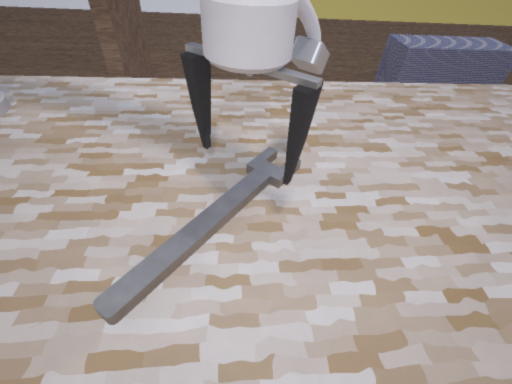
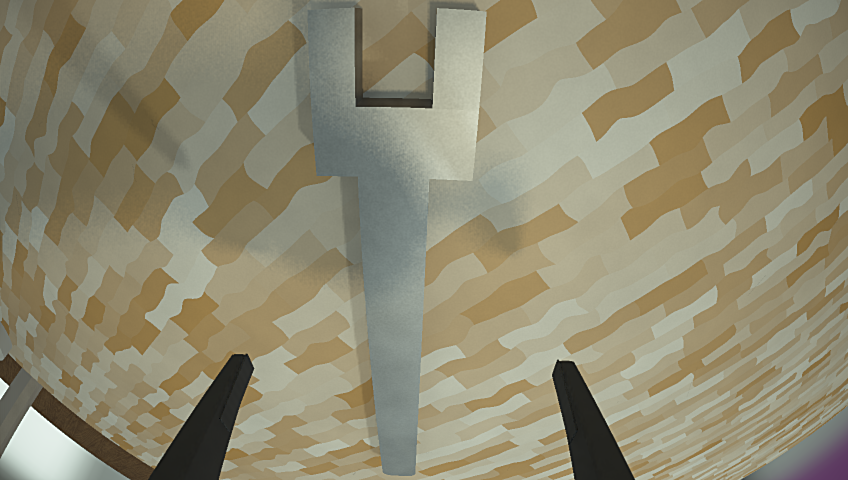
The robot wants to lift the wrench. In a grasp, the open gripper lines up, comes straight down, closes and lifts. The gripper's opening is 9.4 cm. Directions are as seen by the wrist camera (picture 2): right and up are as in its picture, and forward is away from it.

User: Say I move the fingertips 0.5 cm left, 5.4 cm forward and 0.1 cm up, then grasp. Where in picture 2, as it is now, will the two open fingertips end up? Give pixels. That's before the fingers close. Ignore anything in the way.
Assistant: (291, 322) and (504, 326)

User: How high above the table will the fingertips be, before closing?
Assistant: 0.6 cm

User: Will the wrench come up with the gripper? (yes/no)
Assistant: yes
